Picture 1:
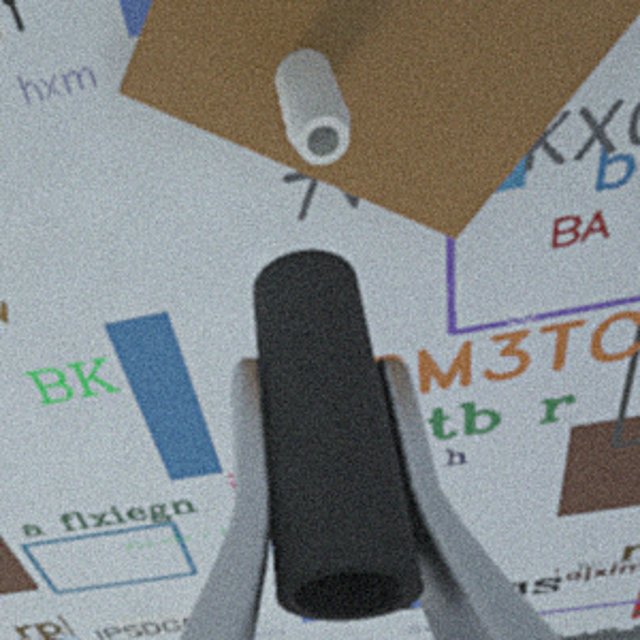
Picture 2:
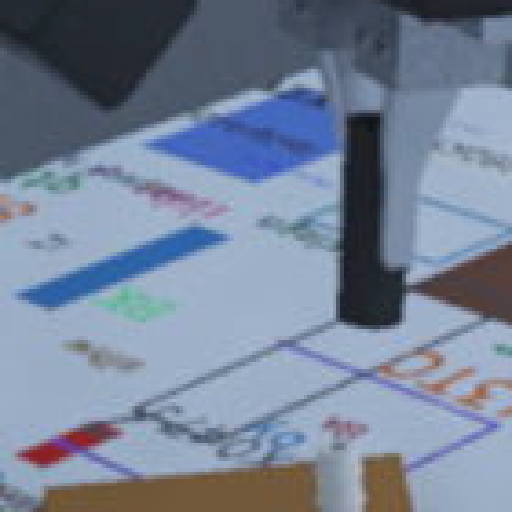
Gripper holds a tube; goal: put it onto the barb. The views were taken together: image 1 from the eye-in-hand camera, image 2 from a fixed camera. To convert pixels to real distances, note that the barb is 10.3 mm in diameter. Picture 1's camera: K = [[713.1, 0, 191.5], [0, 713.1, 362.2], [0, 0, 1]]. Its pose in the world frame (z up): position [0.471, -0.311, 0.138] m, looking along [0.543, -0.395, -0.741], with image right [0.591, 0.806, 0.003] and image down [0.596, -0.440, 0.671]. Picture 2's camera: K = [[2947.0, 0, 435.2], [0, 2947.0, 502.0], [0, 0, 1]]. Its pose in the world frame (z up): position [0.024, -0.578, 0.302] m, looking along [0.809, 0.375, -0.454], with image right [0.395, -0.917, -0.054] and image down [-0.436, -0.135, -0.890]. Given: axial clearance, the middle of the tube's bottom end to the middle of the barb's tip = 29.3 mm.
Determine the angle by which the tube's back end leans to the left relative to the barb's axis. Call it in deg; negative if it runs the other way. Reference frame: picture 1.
3
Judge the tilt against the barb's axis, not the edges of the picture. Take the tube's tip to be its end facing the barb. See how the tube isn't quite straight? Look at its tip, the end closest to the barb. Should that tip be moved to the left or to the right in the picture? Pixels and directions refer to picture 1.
Left
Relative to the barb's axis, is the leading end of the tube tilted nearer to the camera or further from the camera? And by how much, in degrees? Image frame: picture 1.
7° nearer
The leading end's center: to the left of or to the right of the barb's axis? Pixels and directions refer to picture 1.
left
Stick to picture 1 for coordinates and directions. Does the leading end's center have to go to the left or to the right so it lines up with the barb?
right
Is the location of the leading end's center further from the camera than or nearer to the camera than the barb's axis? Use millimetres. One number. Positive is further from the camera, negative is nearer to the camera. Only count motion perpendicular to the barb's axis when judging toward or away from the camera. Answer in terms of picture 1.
4.7
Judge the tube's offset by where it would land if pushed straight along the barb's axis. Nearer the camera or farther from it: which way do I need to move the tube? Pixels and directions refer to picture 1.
Nearer the camera.
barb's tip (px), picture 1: (323, 141)
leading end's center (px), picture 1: (304, 287)
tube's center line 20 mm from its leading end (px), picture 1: (322, 408)
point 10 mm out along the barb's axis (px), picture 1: (332, 171)
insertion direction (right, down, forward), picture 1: [0.00, -0.67, 0.74]
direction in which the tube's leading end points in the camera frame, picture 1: [0.00, -0.77, 0.64]
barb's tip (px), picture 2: (336, 446)
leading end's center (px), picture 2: (369, 319)
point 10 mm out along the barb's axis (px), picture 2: (333, 403)
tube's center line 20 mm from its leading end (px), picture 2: (375, 226)
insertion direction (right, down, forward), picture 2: [0.05, 0.89, 0.45]
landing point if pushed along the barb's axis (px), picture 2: (378, 446)
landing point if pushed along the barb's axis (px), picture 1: (283, 181)
